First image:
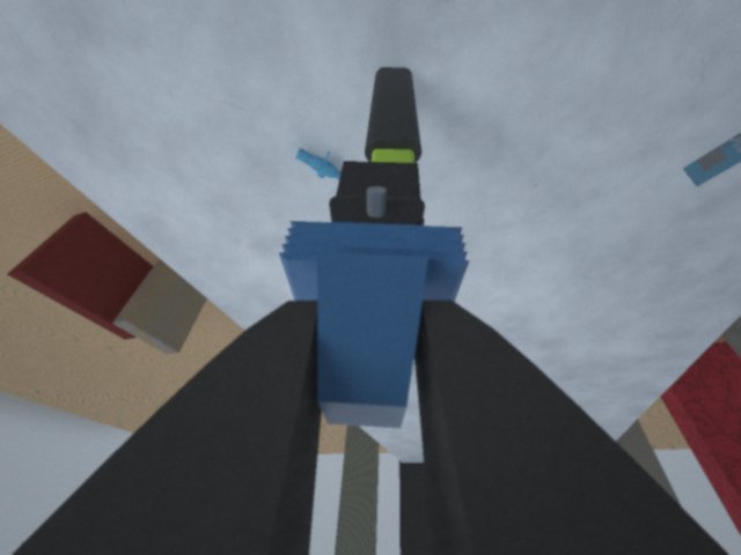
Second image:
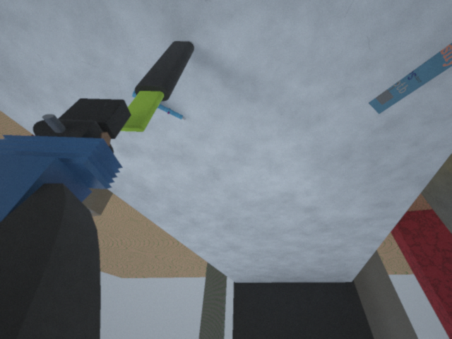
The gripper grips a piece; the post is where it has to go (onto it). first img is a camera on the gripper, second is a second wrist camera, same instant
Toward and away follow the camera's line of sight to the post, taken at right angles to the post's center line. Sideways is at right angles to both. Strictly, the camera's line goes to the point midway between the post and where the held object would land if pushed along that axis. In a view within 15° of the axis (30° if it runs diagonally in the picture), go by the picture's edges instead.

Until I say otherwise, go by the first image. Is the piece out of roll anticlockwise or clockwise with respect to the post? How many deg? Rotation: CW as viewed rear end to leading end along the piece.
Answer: 0°

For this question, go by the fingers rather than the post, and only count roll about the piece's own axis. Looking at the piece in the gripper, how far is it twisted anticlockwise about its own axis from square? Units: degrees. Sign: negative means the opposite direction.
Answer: 0

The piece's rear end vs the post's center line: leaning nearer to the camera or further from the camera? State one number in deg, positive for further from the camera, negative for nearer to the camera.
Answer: 2

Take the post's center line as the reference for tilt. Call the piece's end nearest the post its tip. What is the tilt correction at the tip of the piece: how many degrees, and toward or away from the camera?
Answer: 2° away from the camera

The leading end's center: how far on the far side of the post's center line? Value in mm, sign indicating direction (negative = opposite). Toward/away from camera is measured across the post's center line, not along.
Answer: -14.3

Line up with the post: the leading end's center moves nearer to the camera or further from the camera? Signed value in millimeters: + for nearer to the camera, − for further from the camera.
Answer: -14.3
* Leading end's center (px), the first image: (380, 174)
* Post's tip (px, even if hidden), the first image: (392, 212)
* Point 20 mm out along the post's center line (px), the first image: (392, 253)
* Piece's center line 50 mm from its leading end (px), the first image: (370, 316)
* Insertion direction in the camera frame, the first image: [0.05, -0.75, 0.66]
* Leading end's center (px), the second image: (106, 106)
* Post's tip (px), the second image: (128, 129)
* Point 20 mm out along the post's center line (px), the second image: (111, 154)
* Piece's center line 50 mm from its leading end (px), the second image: (31, 193)
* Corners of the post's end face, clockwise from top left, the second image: (113, 127), (140, 128), (142, 131), (115, 130)
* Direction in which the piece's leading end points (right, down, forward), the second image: [0.06, -0.77, 0.64]
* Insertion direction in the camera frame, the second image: [0.05, -0.75, 0.66]
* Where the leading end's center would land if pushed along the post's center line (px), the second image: (107, 105)
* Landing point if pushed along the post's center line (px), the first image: (380, 173)

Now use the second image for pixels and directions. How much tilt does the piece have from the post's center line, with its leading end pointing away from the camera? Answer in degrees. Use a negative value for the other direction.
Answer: -1
